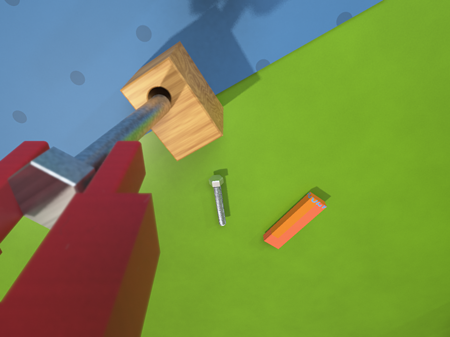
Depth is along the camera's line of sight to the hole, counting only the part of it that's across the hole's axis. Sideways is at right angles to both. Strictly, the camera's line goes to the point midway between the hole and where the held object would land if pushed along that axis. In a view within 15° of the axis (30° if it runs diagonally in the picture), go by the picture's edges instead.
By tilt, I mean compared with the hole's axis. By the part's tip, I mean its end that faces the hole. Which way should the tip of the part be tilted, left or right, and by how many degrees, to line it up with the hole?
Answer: Left, 11 degrees
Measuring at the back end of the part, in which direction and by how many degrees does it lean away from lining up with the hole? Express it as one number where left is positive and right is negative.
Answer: +11°
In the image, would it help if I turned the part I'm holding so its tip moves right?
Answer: No
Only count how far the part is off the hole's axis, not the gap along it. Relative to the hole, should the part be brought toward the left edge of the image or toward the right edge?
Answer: It should be brought toward the left edge.
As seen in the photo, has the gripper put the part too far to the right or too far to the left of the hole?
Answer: It has put it too far to the right.
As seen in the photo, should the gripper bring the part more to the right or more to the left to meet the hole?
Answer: It should bring it more to the left.
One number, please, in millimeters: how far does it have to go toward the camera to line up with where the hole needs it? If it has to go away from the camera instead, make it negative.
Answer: +2 mm
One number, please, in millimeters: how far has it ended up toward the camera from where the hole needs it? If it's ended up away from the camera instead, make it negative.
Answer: -2 mm
